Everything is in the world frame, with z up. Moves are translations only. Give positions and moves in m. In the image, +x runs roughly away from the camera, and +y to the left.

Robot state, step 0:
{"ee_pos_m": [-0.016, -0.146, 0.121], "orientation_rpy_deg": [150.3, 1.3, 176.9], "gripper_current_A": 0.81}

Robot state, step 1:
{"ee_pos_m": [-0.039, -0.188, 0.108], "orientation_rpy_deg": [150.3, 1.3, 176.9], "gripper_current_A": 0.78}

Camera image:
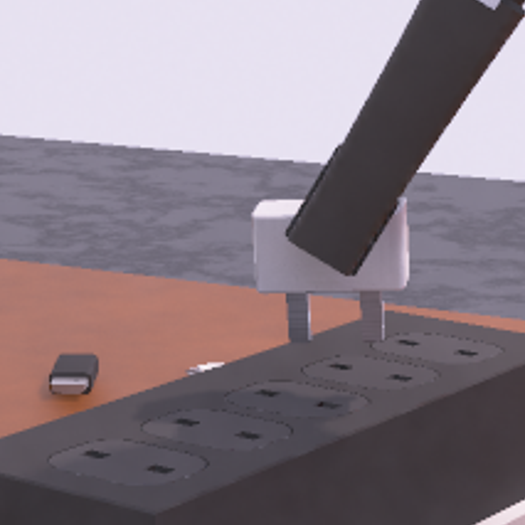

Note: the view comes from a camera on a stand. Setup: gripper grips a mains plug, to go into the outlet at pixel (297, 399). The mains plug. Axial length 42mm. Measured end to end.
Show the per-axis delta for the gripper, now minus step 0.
[-0.023, -0.042, -0.013]
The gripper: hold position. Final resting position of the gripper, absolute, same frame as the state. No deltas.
[-0.039, -0.188, 0.108]
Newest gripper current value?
0.78 A
